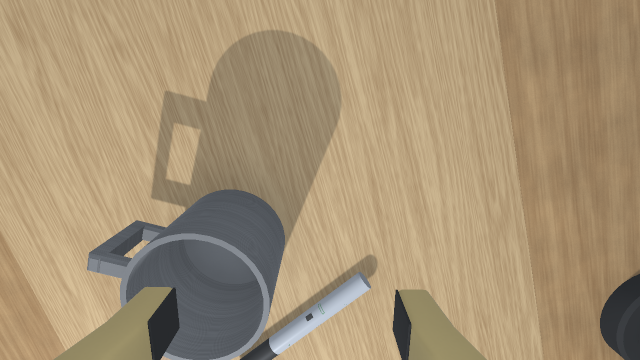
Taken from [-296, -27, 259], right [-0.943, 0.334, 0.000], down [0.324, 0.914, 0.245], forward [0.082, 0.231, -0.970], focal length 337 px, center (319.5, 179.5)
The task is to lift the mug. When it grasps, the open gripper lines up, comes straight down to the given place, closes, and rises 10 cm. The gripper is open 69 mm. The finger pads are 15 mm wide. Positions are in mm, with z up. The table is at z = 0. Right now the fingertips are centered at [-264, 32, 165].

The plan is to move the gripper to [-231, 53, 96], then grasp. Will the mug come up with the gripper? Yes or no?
No
